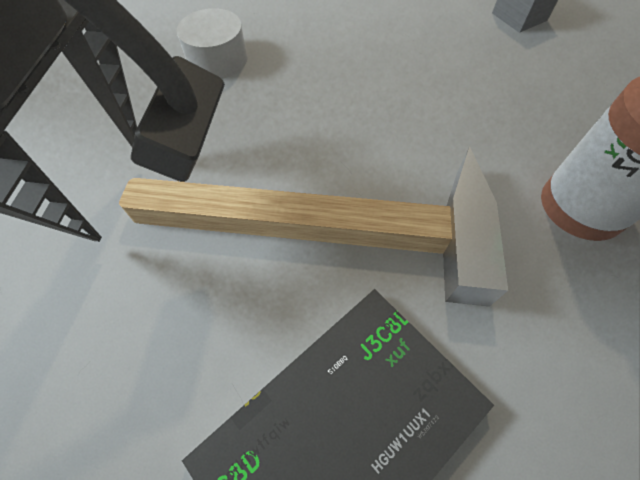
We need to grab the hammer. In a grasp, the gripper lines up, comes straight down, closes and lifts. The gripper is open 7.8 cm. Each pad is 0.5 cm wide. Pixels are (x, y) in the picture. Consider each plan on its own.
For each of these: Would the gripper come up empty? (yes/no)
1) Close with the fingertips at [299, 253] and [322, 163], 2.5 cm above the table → yes
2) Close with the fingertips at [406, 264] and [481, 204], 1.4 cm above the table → yes
